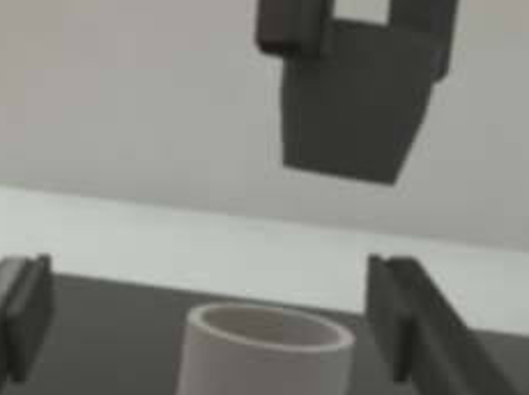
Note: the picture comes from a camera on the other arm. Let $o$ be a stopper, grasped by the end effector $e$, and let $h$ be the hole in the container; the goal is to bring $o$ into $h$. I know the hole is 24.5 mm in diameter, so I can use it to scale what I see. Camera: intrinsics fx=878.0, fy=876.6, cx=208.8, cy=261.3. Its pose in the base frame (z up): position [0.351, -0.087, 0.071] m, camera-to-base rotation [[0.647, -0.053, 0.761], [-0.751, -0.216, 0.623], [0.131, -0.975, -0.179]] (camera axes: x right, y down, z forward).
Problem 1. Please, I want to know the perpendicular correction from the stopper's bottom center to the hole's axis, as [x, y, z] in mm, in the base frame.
[-3.9, 6.2, 0.0]

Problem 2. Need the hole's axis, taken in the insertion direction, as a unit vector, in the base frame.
[0.00, 0.00, -1.00]

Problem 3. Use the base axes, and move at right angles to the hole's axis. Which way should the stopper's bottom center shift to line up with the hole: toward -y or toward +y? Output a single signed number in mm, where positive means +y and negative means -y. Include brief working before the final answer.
Move to the right ≈ -7.3 mm, along [0.55, -0.84, 0.00]
Move away from the viewer ≈ 0.2 mm, along [0.84, 0.55, 0.00]
y: -7.3 × -0.84 + 0.2 × 0.55 = 6.2 mm
Final answer: 6.2

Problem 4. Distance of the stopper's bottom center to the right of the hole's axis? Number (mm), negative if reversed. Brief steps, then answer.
Bottom at [337, 176], hole at [270, 325]
Gap along the axis ≈ 27.0 mm
Pushed straight in, it lands at [313, 332]
Its miss has a component of 42.9 px to the right
Scale that way ≈ 5.85 px/mm
Offset = 42.9 / 5.85 = 7.3 mm
Final answer: 7.3

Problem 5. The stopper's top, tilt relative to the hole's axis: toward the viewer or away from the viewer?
Away
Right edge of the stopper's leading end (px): [394, 186]
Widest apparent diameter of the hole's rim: 142 px
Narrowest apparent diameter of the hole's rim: 34 px
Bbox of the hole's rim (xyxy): [200, 306, 341, 346]
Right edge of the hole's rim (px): [341, 336]
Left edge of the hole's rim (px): [201, 314]
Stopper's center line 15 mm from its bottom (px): [355, 85]
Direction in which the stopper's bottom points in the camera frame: [-0.17, 0.98, 0.15]
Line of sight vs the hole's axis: 76°
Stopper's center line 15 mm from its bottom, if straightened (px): [352, 84]
